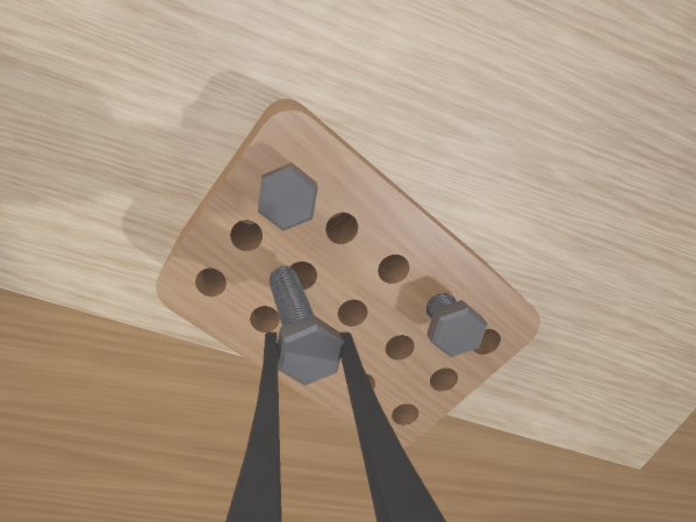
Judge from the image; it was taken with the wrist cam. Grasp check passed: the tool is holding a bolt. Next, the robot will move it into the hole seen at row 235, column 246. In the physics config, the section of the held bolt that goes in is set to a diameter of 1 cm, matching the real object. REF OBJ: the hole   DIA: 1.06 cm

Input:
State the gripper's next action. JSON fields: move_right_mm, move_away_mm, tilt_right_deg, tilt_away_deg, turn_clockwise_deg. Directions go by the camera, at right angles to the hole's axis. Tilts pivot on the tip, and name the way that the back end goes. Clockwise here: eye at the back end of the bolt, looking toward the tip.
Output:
{"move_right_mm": -12.6, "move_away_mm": -14.5, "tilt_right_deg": -7, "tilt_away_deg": 0, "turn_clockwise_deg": 0}
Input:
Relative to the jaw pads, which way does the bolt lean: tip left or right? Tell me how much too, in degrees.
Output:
left, 7 degrees
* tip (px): (283,279)
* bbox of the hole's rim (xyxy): [230, 219, 262, 251]
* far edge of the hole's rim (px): (246,251)
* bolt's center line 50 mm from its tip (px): (310,355)
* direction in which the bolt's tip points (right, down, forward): [-0.12, -0.48, 0.87]
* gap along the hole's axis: 0.7 mm
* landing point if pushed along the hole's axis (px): (283,278)
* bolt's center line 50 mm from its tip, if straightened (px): (287,355)
